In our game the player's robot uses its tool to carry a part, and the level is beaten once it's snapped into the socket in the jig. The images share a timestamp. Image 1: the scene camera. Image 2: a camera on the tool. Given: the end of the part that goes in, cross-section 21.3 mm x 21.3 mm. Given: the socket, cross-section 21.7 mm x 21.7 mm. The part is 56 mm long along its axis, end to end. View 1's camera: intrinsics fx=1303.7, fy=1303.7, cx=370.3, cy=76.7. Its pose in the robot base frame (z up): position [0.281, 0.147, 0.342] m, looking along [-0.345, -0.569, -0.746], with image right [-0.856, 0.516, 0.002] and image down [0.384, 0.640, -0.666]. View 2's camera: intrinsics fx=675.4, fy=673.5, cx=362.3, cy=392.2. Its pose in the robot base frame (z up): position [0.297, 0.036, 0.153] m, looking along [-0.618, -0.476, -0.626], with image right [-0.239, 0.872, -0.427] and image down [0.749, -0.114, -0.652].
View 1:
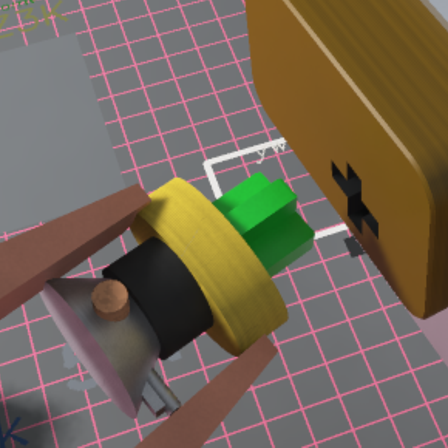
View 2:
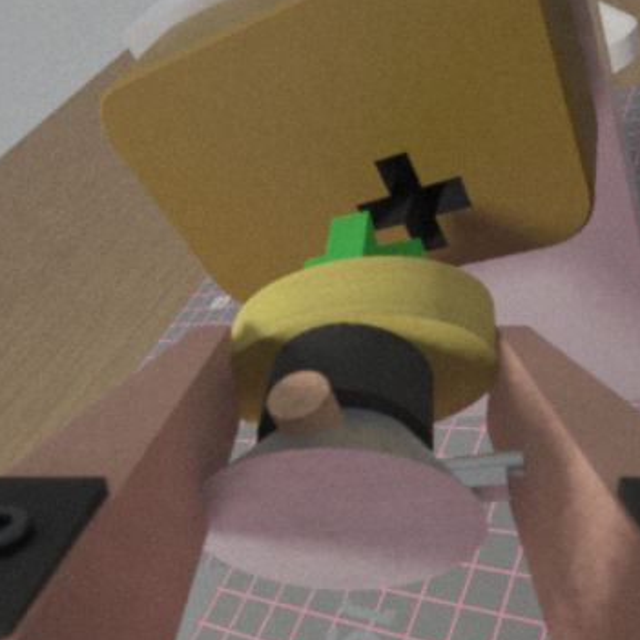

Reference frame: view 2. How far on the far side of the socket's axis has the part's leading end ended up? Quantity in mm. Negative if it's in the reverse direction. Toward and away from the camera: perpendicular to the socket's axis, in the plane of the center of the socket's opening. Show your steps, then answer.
View 2: tip at (367, 262), socket at (412, 205)
View 1: tip at (287, 208), socket at (354, 199)
Let g be the gap along the axis, d the offset away from view 2's camera, and s the offset to the right in view 2
s ≈ -4.4 mm
In view 2 it looks 11.9 mm out along the axis: 0.59 g + 0.81 d + 0.02 s = 11.9
In view 1 it looks 15.2 mm out along the axis: 0.95 g + 0.29 d + 0.04 s = 15.2
Solving: g = 15.0 mm, d = 3.9 mm
Answer: 3.9
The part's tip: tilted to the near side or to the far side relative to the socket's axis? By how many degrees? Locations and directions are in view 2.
Far side, 6°
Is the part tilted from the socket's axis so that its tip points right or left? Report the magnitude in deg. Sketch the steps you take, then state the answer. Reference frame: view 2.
Tip at (367, 262)
50 mm back along its center line: (339, 488)
If it were straight, that would be at (280, 494)
The difference has a component of 52.9 px right
At about 7.53 px/mm, that's 52.9 / 7.53 = 7.0 mm
Its rear end leans asin(7.0 / 50) = 8° that way, so its tip points left
Answer: Left, 8°
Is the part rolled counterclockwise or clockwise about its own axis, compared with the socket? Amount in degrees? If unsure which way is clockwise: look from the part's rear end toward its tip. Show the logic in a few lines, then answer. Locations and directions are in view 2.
Across its tip, its midline runs from (314, 272) to (422, 252)
Matched to the socket, that would run from (318, 279) to (419, 244)
So it's rolled about 10° clockwise
Answer: Clockwise, 10°
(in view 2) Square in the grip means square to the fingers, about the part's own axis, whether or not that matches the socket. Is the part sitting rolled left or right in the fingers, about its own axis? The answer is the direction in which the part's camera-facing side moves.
Left
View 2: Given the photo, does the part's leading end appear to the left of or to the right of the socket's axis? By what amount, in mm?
Left, 4.4 mm
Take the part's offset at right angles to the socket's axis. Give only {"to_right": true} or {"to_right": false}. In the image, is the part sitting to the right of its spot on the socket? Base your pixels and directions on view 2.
{"to_right": false}
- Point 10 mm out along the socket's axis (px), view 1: (317, 216)
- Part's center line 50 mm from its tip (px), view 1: (109, 331)
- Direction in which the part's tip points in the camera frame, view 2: [0.08, -0.72, 0.69]
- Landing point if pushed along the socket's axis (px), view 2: (385, 214)
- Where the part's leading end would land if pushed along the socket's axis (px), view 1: (341, 182)
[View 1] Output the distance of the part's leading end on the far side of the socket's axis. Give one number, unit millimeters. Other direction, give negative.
3.5
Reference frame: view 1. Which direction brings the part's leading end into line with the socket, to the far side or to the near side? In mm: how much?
Near side, 3.5 mm
